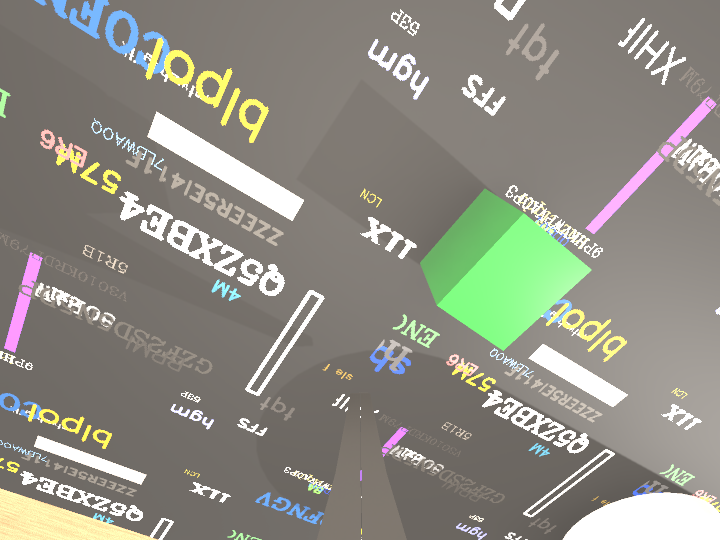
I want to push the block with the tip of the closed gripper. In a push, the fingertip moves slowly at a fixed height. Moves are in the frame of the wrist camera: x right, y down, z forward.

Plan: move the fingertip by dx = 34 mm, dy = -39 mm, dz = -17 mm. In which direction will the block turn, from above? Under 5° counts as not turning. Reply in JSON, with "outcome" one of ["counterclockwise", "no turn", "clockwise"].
{"outcome": "no turn"}

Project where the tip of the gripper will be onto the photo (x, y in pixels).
(463, 296)
